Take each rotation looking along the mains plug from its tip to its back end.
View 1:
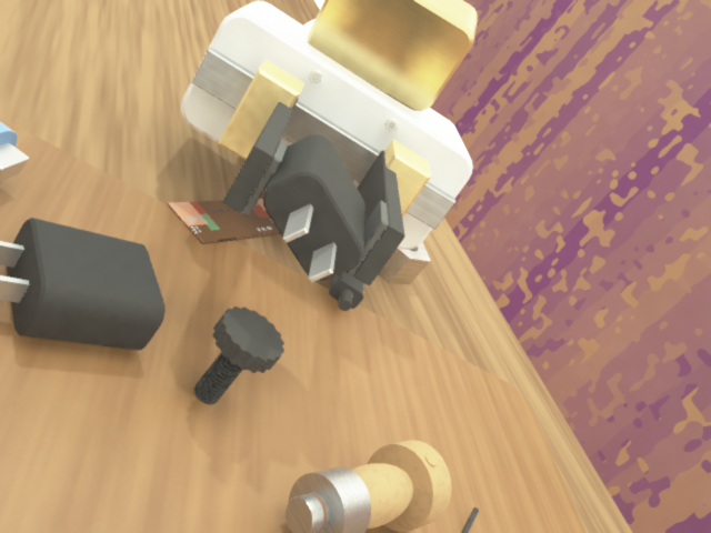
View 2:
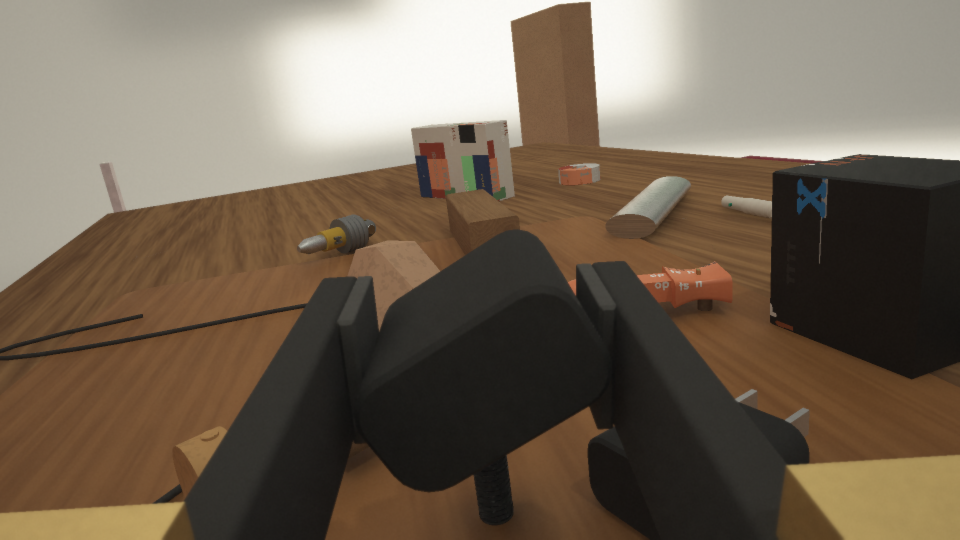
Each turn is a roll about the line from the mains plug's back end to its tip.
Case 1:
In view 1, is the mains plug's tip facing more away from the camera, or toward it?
Toward
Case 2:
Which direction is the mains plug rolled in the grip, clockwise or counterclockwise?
Clockwise
